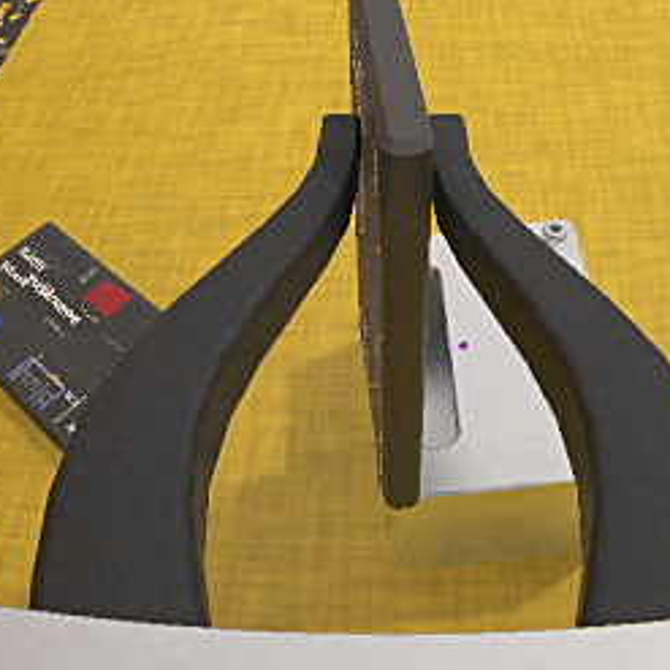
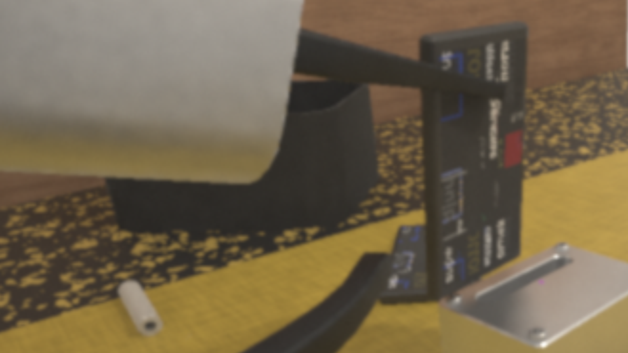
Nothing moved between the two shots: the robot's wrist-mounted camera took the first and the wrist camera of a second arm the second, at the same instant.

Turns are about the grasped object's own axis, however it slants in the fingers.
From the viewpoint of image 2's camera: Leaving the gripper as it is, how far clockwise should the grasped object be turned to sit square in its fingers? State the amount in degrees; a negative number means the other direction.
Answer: 7
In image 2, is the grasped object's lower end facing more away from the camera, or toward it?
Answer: Away
